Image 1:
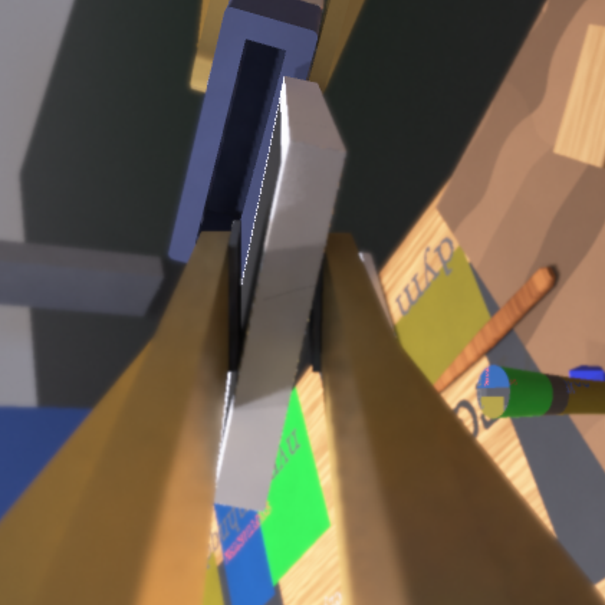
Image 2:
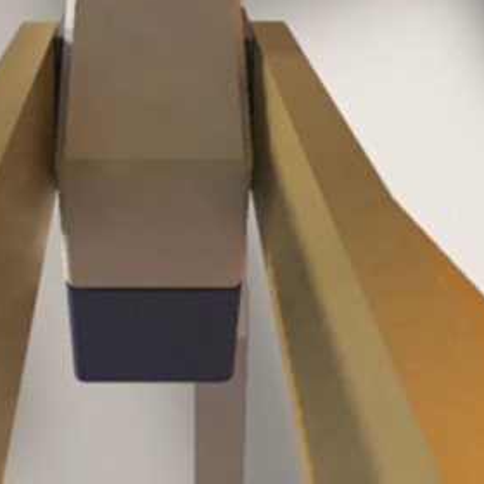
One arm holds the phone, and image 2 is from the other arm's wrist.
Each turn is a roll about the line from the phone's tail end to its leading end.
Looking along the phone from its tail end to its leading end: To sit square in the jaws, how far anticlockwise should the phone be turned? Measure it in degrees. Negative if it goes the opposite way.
11.2
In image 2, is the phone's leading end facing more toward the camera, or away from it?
toward
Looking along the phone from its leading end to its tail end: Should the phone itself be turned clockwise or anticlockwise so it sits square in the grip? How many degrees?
clockwise, 11.2°
